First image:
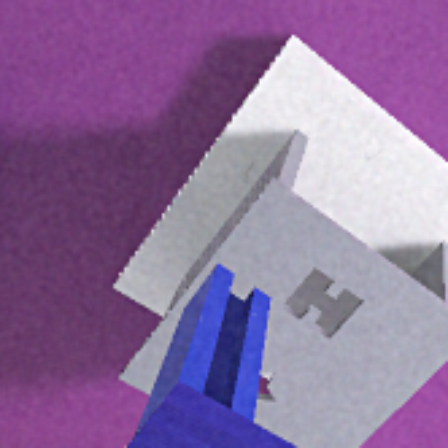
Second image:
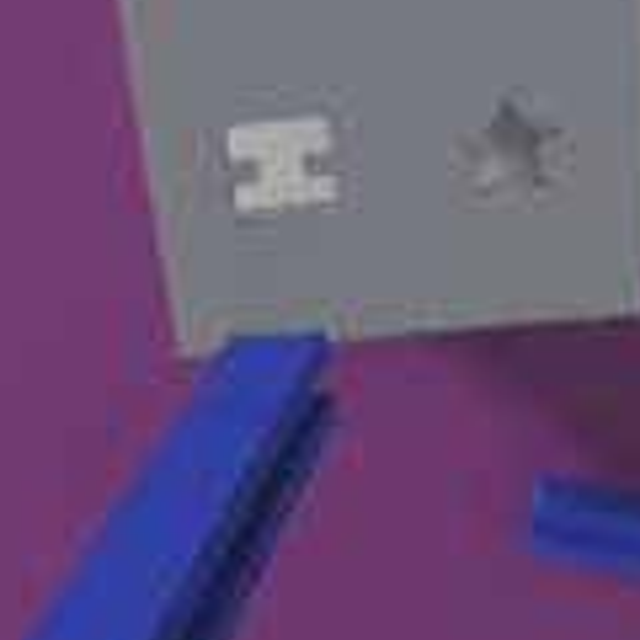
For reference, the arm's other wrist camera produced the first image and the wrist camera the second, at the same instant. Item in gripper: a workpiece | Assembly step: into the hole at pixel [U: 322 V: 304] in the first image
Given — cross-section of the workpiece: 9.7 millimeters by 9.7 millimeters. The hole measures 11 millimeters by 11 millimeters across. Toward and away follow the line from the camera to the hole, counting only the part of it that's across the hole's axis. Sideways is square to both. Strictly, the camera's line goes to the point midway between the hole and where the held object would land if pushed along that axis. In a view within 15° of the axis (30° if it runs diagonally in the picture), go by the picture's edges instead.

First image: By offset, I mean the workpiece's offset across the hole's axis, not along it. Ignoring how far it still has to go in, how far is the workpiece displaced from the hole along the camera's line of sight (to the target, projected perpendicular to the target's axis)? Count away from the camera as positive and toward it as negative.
-6 mm
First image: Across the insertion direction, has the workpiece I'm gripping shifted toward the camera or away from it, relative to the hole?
It has shifted toward the camera.
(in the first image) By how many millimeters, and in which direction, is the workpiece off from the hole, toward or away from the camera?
6 mm toward the camera
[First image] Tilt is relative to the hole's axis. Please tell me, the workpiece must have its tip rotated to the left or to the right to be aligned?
To the right.
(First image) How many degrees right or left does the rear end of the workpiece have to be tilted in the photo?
3° left.
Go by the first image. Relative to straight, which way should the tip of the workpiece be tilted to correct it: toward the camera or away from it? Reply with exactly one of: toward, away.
toward
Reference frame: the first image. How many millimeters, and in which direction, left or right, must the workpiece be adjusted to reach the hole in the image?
15 mm, right
